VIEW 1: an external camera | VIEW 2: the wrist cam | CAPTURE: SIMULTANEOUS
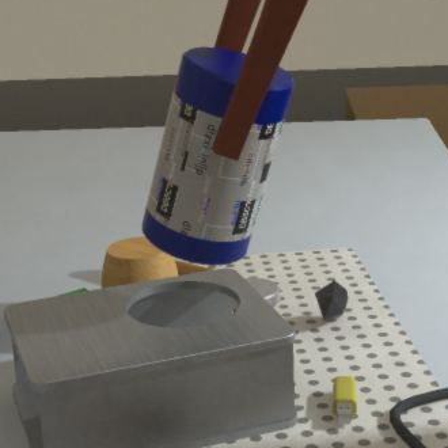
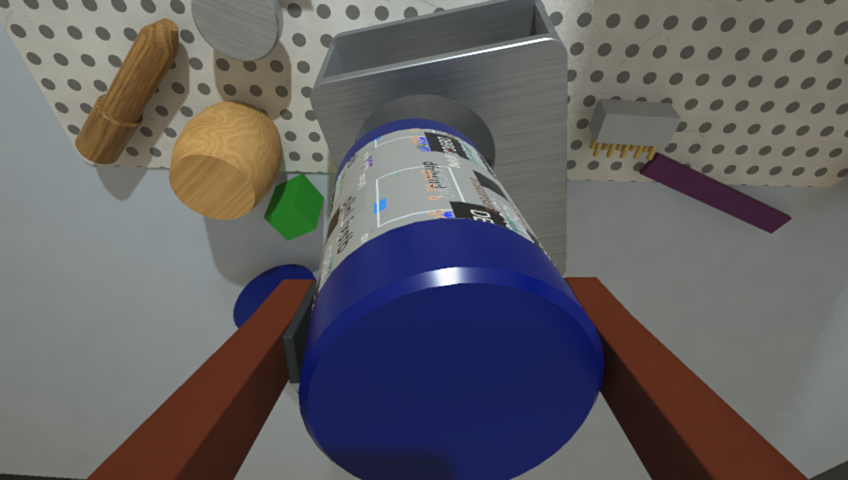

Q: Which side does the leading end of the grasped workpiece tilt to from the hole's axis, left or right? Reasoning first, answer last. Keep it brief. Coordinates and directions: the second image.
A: Leading end at [413, 195]
50 mm back along its center line: [426, 257]
If it were straight, that would be at [408, 289]
The difference has a component of 16.2 px right
At about 3.08 px/mm, that's 16.2 / 3.08 = 5.3 mm
Its rear end leans asin(5.3 / 50) = 6° that way, so its leading end points left
Answer: left
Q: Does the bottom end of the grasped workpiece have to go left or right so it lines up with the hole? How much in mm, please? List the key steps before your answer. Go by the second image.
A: Leading end at [413, 195], hole at [424, 160]
Gap along the axis ≈ 37.5 mm
Pushed straight in, it lands at [415, 144]
Its miss has a component of 9.4 px left
Scale that way ≈ 2.11 px/mm
Offset = 9.4 / 2.11 = 4.5 mm
Answer: 4.5 mm right
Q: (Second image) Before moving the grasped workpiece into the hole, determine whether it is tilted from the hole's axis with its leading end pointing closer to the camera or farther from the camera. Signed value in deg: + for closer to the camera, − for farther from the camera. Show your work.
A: If it were straight, the grasped workpiece would be seen about 39° from end-on
It's seen about 24° from end-on
Its rear end leans 39 - 24 = 15° closer to the camera, so its leading end points farther from the camera
Answer: -15
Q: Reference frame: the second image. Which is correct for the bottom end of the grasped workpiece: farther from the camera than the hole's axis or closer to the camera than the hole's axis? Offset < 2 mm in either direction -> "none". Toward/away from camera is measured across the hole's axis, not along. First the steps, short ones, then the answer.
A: The second image: leading end at [413, 195], hole at [424, 160]
The first image: leading end at [193, 240], hole at [183, 303]
Let g be the gap along the axis, d the offset away from the second image's camera, and s the offset to the right in the second image
s ≈ -4.4 mm
In the second image it looks 14.2 mm out along the axis: 0.57 g + 0.82 d + 0.01 s = 14.2
In the first image it looks 36.3 mm out along the axis: 0.92 g - 0.01 d - 0.4 s = 36.3
Solving: g = 37.4 mm, d = -8.7 mm
Answer: closer
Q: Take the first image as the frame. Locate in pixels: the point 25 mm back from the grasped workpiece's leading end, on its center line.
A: [203, 202]
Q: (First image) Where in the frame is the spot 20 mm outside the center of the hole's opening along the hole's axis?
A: [181, 271]
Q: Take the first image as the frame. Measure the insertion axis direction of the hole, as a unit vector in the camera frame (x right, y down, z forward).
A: [0.04, 0.96, 0.29]
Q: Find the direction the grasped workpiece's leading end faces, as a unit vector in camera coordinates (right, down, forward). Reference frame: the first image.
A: [-0.24, 0.90, 0.35]
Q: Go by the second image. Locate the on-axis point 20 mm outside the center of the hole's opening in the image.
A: [423, 185]
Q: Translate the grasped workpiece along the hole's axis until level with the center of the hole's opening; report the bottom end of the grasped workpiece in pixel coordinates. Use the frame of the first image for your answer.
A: [197, 299]
